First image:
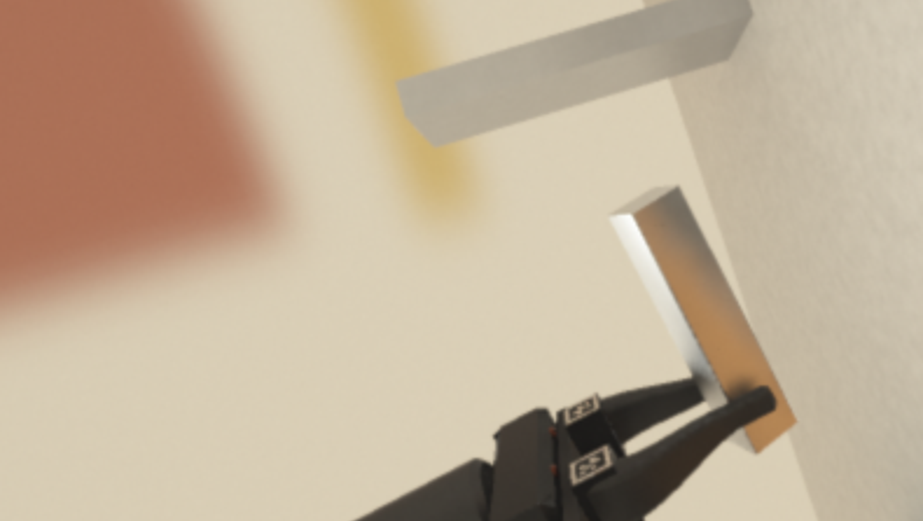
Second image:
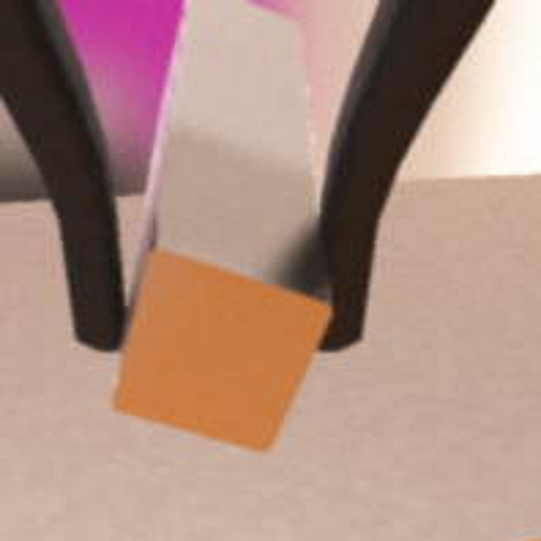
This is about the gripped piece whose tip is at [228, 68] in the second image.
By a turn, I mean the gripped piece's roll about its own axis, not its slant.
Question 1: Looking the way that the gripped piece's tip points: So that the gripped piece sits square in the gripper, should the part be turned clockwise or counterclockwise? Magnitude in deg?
18° counterclockwise
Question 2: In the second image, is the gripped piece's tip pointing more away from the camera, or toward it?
away
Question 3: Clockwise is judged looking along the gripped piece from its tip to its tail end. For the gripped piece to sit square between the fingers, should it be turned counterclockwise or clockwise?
clockwise
